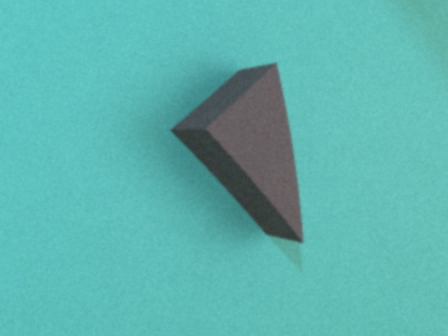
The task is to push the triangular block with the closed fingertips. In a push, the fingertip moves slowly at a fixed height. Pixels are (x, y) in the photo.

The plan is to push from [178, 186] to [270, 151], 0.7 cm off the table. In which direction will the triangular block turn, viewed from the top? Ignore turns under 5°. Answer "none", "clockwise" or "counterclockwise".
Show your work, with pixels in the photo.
In the photo, it goes mostly right.
The center of mass is at [247, 146]. Projected to the push's height, it's at [238, 146].
The push's line passes below the center of mass.
Pushing right, below the center of mass, turns it counterclockwise.
Answer: counterclockwise
